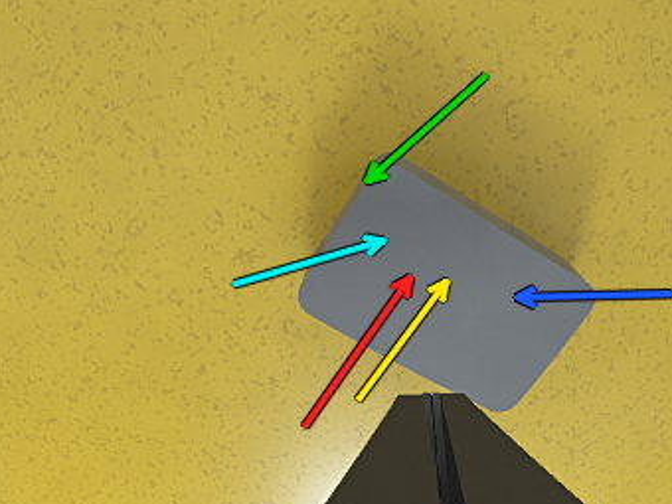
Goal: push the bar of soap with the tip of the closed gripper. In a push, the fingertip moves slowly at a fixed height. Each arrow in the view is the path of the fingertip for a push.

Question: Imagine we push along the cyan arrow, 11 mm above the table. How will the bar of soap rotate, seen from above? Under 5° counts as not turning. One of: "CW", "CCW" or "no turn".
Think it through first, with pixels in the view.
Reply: The push goes from [235, 283] to [382, 240].
In the view, it goes mostly right.
The center of mass is at [447, 287].
The push's line passes above the center of mass.
Pushing right, above the center of mass, turns it clockwise.
Answer: CW
